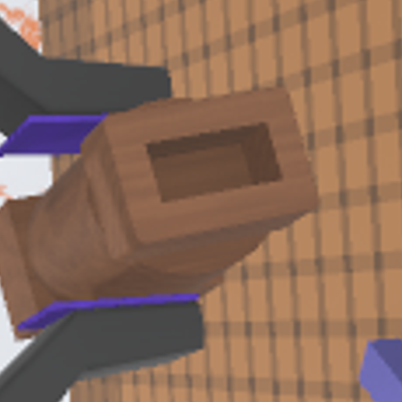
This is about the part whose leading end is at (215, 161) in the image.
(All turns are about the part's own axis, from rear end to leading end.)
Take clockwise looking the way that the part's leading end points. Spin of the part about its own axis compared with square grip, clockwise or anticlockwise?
clockwise

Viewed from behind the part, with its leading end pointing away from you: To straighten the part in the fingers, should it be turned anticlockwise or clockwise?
anticlockwise
